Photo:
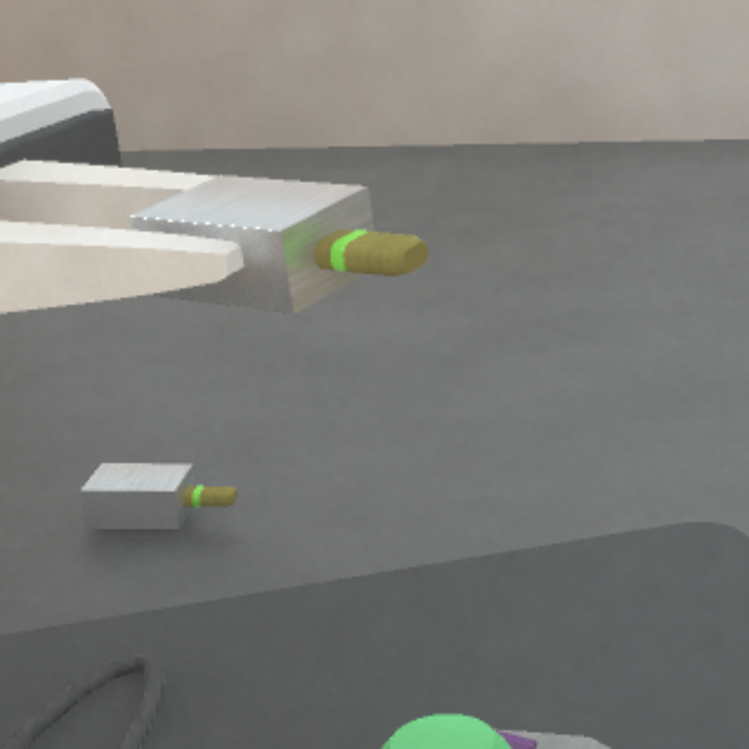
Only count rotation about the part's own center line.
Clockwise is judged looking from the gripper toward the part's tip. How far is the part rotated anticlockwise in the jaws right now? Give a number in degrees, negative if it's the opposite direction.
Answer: -4
